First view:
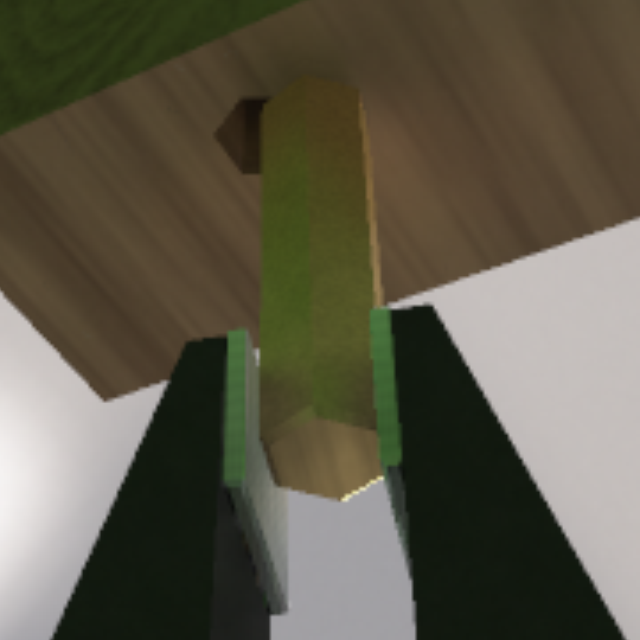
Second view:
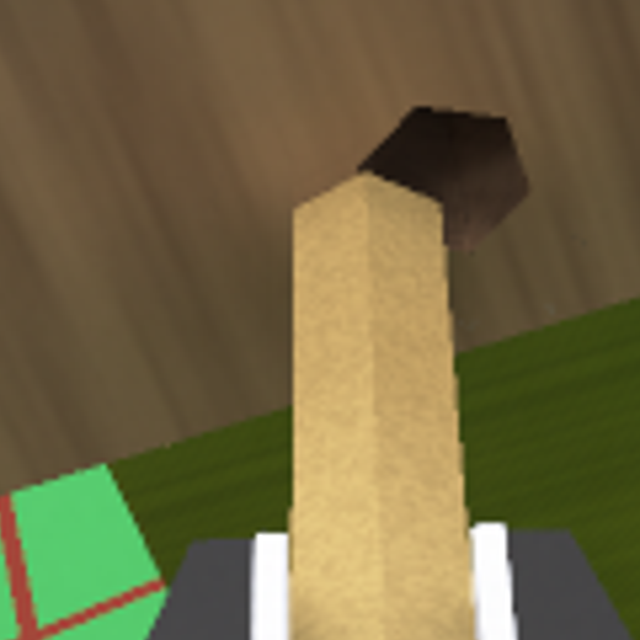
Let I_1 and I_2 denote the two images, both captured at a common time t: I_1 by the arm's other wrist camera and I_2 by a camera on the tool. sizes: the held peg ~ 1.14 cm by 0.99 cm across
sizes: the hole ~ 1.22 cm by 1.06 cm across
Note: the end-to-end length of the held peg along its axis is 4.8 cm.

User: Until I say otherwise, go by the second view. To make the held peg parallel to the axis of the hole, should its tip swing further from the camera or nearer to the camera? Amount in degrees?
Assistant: 4 deg further
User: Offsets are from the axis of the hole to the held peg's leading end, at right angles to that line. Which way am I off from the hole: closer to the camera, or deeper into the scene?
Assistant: Deeper into the scene.
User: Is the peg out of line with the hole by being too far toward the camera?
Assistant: No
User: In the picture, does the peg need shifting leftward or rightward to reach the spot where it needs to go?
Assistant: It needs shifting rightward.
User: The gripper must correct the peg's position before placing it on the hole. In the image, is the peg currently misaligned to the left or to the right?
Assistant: To the left
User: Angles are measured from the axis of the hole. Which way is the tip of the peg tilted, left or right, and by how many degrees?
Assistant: Right, 3 degrees
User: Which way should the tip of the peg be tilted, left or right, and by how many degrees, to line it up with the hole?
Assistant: Left, 3 degrees
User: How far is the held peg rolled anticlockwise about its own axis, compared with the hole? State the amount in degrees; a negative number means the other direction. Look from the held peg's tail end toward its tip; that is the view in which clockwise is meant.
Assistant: -17
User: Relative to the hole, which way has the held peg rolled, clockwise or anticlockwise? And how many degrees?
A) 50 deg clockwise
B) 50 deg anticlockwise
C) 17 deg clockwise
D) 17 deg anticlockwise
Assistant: C
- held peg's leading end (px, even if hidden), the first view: (315, 115)
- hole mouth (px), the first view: (270, 136)
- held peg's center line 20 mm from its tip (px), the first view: (320, 239)
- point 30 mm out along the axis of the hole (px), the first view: (261, 350)
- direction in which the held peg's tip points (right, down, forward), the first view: [0.07, -0.61, 0.79]
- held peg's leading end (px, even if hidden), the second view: (367, 235)
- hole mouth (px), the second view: (444, 180)
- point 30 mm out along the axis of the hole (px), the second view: (491, 433)
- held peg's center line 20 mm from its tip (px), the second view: (374, 421)
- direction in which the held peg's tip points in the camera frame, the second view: [0.07, -0.61, 0.79]
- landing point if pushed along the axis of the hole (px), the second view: (366, 224)
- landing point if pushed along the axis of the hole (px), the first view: (315, 106)
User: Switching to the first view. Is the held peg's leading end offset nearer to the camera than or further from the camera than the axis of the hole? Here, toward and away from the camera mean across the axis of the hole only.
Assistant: nearer
